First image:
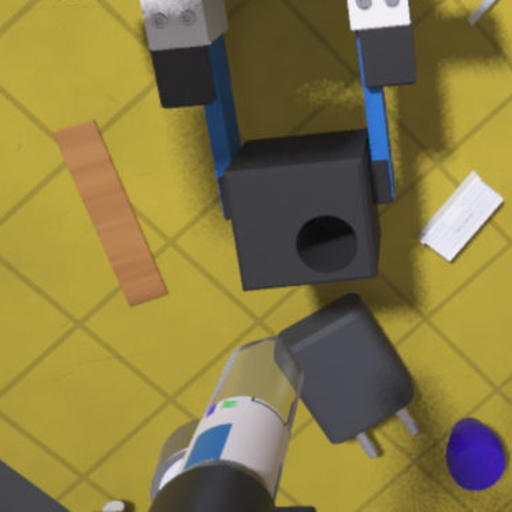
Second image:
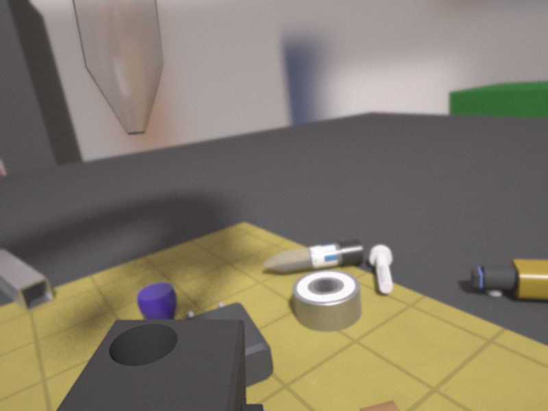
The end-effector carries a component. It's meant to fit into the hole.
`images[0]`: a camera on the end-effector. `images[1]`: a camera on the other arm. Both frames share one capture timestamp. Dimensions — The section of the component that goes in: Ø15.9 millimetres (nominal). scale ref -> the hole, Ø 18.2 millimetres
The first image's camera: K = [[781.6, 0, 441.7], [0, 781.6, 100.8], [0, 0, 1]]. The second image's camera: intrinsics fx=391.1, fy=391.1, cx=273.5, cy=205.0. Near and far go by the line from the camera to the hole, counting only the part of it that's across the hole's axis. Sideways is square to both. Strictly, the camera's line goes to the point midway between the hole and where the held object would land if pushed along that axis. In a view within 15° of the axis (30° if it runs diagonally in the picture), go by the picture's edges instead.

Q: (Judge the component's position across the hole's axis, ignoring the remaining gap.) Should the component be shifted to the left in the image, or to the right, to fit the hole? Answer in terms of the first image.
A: It should be shifted to the right.
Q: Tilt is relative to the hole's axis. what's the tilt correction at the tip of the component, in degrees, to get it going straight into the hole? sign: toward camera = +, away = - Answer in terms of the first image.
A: +4°
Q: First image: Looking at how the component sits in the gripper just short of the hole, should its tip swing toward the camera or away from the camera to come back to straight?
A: Its tip should swing 4° toward the camera.
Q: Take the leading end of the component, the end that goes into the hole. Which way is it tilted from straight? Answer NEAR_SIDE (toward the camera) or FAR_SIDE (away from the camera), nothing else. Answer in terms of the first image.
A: FAR_SIDE
